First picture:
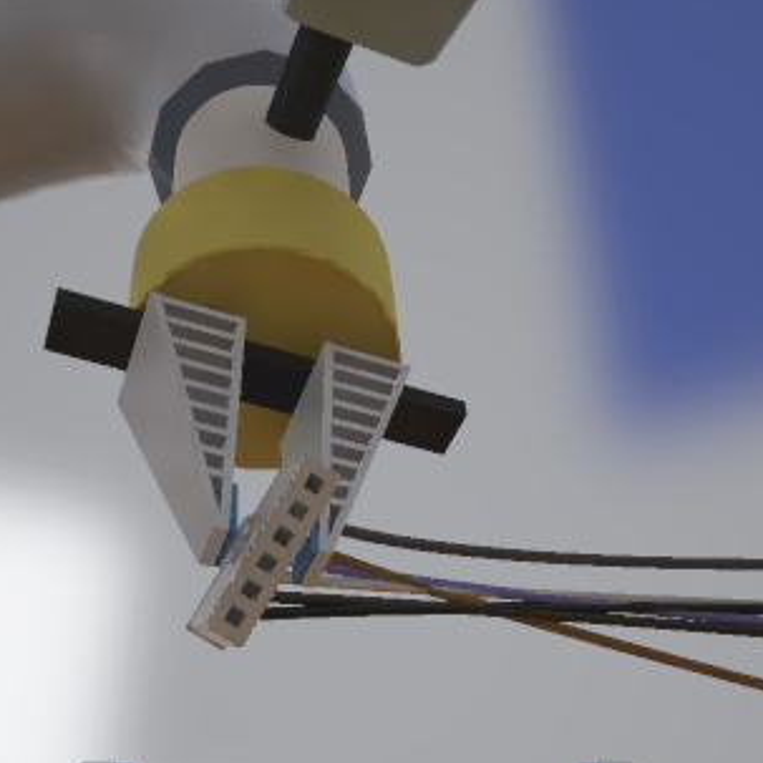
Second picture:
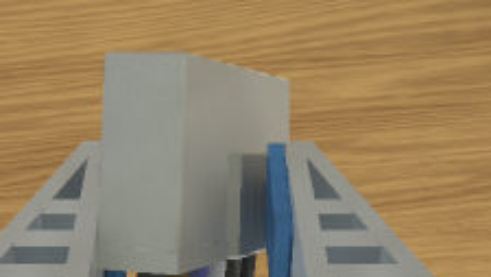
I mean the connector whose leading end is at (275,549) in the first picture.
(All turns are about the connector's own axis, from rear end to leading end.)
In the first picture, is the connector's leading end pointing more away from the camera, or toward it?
toward
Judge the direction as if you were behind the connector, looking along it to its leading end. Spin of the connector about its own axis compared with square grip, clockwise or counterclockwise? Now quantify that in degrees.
20 degrees counterclockwise
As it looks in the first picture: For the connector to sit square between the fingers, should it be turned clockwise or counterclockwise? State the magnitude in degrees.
20 degrees counterclockwise
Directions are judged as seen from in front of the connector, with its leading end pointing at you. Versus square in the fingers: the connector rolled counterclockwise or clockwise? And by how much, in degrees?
20 degrees clockwise
